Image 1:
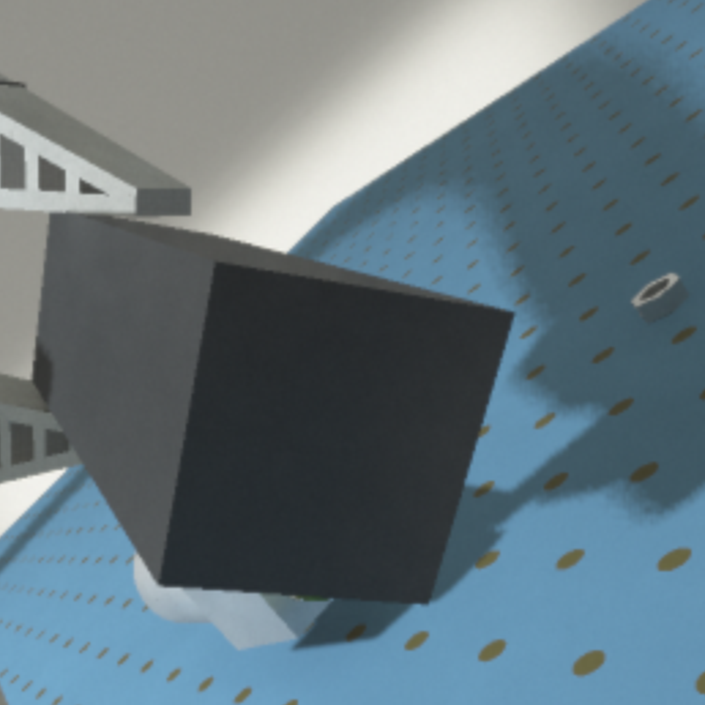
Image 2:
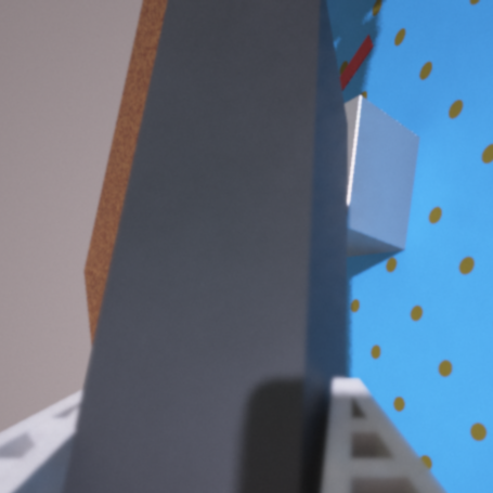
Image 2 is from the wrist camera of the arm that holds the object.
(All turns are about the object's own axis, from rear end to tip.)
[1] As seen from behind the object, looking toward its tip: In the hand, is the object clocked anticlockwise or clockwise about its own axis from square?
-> anticlockwise
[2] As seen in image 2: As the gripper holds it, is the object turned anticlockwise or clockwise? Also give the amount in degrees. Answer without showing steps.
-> anticlockwise, 8 deg
